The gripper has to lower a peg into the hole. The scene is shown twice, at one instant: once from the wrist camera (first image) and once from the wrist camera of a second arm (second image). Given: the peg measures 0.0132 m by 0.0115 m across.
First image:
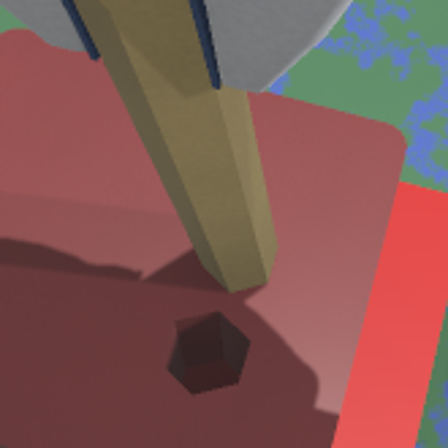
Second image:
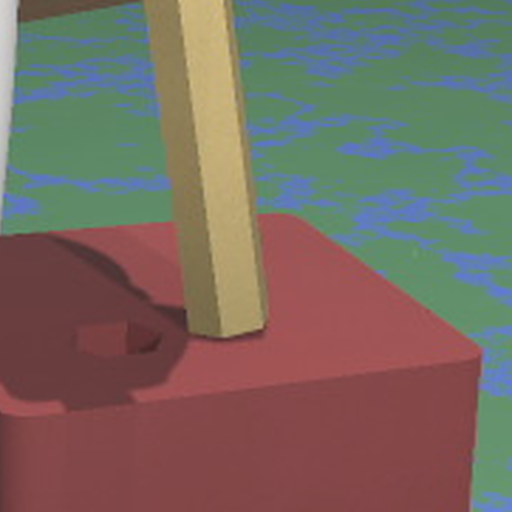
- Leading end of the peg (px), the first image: (240, 256)
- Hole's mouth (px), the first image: (206, 352)
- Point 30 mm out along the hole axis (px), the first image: (194, 281)
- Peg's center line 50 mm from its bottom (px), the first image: (196, 127)
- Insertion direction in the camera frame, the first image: [-0.09, 0.32, 0.94]
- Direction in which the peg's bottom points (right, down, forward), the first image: [0.00, 0.20, 0.98]
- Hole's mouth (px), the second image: (115, 338)
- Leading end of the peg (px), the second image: (229, 322)
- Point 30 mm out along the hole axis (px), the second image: (117, 146)
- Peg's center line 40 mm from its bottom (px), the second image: (196, 69)
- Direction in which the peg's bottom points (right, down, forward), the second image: [0.09, 0.94, 0.33]
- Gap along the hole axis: 1 mm
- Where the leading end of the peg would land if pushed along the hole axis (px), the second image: (229, 328)
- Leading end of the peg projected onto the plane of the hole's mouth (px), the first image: (240, 259)

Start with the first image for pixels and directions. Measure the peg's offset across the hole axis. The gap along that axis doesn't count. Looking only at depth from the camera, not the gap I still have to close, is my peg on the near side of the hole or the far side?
It's on the far side.

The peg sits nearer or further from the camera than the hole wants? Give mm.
Further, 16 mm.

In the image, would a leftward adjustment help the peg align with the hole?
Yes

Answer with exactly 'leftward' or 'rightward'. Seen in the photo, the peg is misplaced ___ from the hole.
rightward

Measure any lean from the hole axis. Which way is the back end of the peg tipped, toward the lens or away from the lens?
Toward the lens

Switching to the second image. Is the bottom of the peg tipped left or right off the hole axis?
Right
